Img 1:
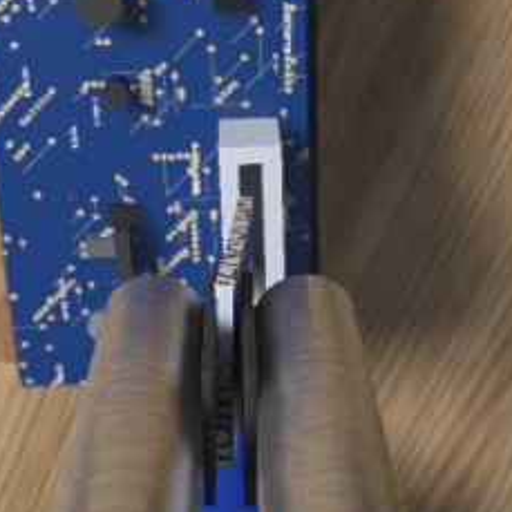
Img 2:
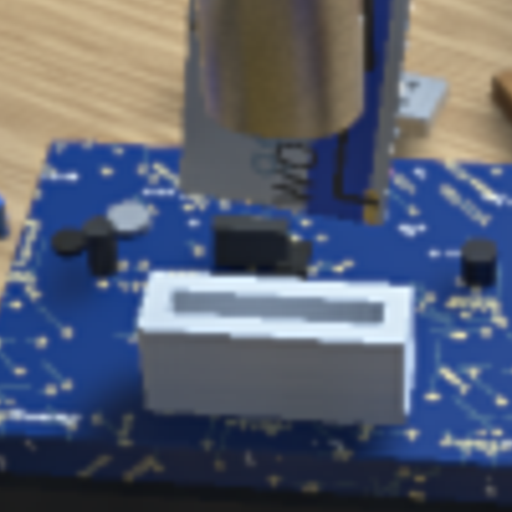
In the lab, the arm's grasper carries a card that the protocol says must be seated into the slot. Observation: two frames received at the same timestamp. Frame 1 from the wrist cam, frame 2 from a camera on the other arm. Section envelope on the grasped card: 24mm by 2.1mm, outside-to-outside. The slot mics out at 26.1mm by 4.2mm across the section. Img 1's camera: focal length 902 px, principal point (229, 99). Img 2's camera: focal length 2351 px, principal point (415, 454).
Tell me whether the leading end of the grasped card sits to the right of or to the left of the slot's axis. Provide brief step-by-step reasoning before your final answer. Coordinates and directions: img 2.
Leading end at (282, 205), slot at (275, 307)
Gap along the axis ≈ 14.8 mm
Pushed straight in, it lands at (288, 299)
Its miss has a component of 13.0 px to the right
Scale that way ≈ 8.32 px/mm
Offset = 13.0 / 8.32 = 1.6 mm
Answer: right
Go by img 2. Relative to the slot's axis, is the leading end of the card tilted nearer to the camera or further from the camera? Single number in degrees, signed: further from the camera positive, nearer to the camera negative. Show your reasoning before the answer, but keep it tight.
If it were straight, the card would be seen about 50° from end-on
It's seen about 54° from end-on
Its rear end leans 54 - 50 = 4° further from the camera, so its leading end points nearer to the camera
Answer: -4
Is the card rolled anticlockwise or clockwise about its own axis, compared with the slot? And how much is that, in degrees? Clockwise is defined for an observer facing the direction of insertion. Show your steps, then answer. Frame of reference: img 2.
Across its leading end, its midline runs from (180, 188) to (384, 222)
Matched to the slot, that would run from (179, 190) to (384, 219)
So it's rolled about 2° clockwise
Answer: 2° clockwise
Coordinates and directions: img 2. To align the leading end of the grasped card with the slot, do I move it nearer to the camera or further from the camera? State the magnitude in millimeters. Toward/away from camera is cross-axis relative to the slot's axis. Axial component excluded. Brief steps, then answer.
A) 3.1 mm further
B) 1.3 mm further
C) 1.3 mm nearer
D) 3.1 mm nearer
Img 2: leading end at (282, 205), slot at (275, 307)
Img 1: leading end at (245, 271), slot at (252, 235)
Let g be the gap along the axis, d the offset away from img 2's camera, and s the offset to the right in img 2
s ≈ 1.6 mm
In img 2 it looks 11.8 mm out along the axis: 0.74 g + 0.67 d = 11.8
In img 1 it looks -1.5 mm across the axis (right is positive): -0.99 d - 0.16 s = -1.5
Solving: g = 14.8 mm, d = 1.3 mm
Answer: C
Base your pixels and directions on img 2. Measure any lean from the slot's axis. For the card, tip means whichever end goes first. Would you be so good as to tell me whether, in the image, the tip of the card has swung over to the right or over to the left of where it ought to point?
It has swung 7° over to the left.
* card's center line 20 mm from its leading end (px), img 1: (233, 331)
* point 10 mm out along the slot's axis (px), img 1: (254, 263)
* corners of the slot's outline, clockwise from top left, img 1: (237, 164), (263, 163), (267, 302), (243, 303)
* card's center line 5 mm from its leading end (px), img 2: (285, 169)
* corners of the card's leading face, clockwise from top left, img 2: (182, 183), (385, 216), (383, 227), (178, 193)
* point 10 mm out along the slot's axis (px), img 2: (271, 244)
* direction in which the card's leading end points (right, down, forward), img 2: [-0.11, 0.74, 0.66]
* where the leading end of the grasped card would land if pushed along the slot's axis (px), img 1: (243, 228)
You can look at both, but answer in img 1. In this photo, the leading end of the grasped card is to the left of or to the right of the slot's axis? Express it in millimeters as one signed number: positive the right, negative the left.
-1.5
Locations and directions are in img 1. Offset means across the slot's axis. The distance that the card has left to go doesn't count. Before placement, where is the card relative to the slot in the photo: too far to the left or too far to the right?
It's too far to the left.
